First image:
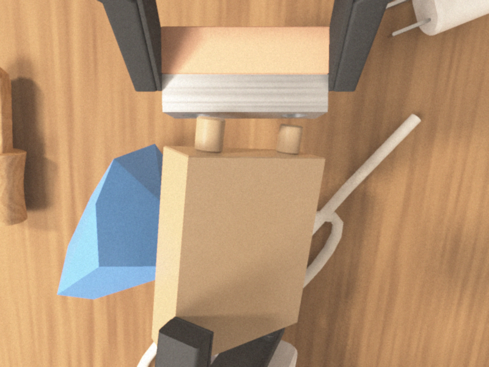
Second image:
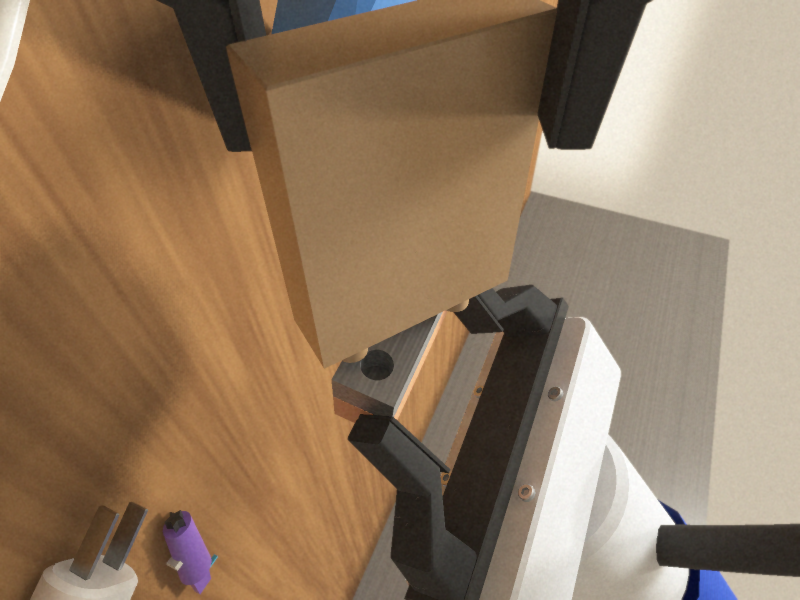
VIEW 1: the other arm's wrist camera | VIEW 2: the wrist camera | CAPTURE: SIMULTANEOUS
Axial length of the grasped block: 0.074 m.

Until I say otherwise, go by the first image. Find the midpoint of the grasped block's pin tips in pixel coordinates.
(255, 121)

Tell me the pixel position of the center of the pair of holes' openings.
(245, 115)

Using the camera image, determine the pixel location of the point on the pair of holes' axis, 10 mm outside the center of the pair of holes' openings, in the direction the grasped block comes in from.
(245, 147)

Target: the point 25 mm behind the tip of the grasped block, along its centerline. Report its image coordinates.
(245, 199)

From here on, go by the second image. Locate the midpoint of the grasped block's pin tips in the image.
(404, 325)

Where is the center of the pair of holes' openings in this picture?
(401, 317)

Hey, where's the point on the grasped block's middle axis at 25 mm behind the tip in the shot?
(403, 254)

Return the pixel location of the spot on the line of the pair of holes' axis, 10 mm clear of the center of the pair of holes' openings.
(404, 296)

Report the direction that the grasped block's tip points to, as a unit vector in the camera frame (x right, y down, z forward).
[0.01, 0.67, 0.74]

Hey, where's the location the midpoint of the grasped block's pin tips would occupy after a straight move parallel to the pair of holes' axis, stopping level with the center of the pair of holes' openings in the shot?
(403, 329)

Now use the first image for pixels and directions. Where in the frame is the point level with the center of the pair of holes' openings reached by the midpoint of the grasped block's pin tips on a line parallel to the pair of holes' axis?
(255, 114)

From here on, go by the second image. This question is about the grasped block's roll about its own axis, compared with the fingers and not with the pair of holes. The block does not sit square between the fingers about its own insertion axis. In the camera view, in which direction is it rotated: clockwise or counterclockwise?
Counterclockwise

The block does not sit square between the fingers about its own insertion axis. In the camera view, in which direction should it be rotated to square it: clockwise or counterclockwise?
Clockwise

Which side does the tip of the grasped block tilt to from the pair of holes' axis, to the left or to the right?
right

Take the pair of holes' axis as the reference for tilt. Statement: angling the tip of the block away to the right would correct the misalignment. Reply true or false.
false

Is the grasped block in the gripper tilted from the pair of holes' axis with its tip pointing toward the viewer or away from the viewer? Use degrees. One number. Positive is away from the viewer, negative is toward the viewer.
-9

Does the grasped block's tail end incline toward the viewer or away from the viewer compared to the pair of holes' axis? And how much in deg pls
away, 9 degrees

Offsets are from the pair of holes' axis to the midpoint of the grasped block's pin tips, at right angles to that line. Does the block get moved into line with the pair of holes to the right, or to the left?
left

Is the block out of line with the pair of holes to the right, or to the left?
right

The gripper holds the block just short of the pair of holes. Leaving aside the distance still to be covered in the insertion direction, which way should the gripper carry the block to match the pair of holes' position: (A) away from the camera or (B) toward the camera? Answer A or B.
A

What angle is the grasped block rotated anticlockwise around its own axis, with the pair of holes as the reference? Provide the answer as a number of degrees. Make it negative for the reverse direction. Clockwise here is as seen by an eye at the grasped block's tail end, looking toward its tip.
-36

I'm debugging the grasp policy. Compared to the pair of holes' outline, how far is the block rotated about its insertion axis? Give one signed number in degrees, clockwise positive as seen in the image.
36°
